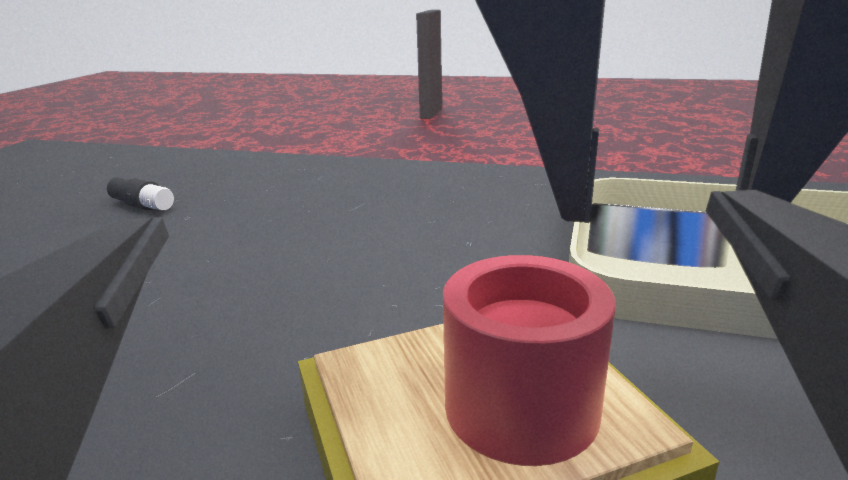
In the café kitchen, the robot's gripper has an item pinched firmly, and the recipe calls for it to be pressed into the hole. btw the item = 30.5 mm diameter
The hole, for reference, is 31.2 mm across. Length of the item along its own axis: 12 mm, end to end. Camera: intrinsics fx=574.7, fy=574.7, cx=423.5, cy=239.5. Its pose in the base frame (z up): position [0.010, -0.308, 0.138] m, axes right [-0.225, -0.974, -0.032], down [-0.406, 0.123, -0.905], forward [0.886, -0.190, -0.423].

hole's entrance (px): (527, 292)
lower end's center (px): (653, 257)
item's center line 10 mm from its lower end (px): (658, 215)
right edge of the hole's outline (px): (589, 299)
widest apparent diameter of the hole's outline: 122 px
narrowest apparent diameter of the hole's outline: 60 px
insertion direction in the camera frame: [0.03, 0.91, 0.42]
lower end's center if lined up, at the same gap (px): (529, 245)
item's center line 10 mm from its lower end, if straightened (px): (659, 218)
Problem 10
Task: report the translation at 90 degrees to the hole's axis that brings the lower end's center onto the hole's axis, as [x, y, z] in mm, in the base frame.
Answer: [14.4, 25.2, 0.0]
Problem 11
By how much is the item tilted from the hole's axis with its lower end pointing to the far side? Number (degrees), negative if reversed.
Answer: -21
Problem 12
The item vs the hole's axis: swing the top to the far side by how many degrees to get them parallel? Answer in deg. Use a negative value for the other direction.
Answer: -21
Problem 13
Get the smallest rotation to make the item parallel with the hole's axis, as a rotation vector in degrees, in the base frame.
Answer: [-11, -18, 0]
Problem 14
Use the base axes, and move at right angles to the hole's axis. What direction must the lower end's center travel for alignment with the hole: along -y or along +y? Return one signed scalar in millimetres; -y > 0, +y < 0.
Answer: -25.2
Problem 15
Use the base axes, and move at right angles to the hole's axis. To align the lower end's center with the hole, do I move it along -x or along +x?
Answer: +x
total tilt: 21 degrees
